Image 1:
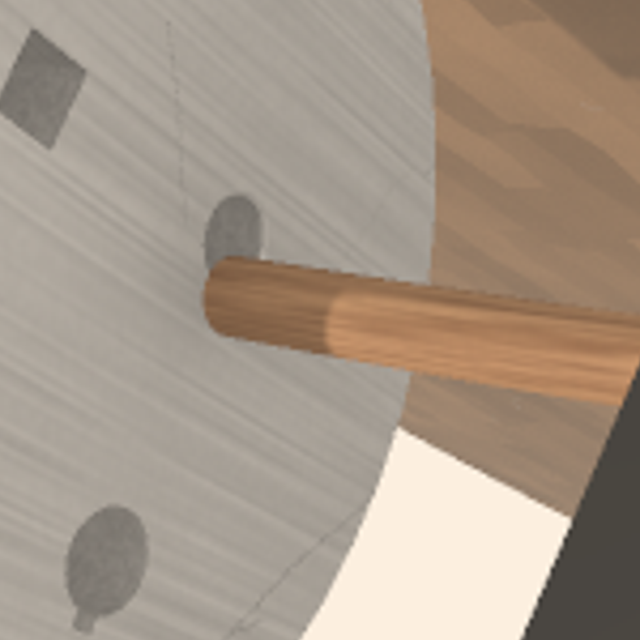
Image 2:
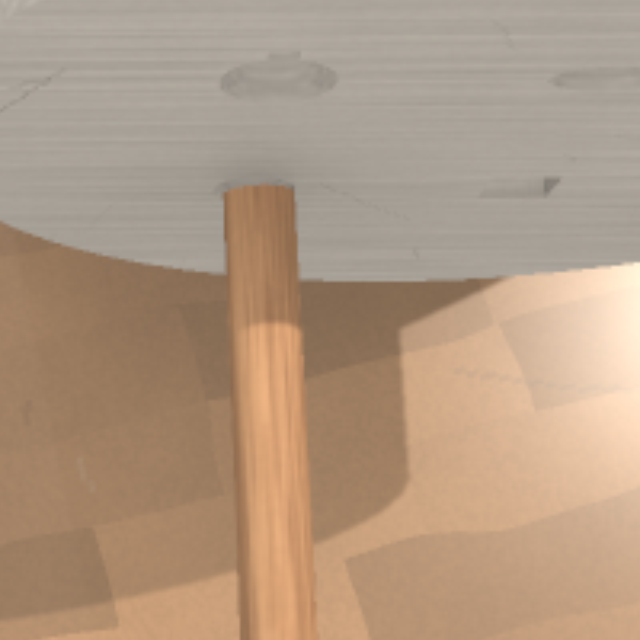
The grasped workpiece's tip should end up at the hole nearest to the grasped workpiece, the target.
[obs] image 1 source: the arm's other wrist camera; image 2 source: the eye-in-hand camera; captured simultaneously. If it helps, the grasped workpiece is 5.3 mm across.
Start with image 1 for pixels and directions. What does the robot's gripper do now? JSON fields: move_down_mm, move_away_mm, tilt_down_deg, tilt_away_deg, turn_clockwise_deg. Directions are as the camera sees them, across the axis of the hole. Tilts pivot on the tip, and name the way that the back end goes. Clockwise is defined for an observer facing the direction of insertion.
{"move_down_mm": -3.7, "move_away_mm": 1.1, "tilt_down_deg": 3, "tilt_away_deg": 0, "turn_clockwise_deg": 0}
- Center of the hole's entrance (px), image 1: (237,239)
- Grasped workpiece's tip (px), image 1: (230,295)
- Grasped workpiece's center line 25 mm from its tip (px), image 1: (553,349)
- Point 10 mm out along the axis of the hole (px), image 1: (353,264)
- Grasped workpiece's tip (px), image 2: (258,193)
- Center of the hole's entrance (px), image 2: (253,190)
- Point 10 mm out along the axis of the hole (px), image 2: (257,318)
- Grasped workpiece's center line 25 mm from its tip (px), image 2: (274,543)
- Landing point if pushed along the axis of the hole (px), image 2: (258,174)
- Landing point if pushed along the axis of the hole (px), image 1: (214,292)
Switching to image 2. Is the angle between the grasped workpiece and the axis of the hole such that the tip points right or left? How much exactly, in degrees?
Left, 1°
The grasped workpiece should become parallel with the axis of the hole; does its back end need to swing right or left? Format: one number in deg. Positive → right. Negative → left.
-1
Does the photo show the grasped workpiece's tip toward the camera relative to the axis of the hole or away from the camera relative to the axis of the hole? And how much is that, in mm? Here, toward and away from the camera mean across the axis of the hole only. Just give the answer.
Toward, 4 mm
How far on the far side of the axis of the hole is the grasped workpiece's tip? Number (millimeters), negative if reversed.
-4
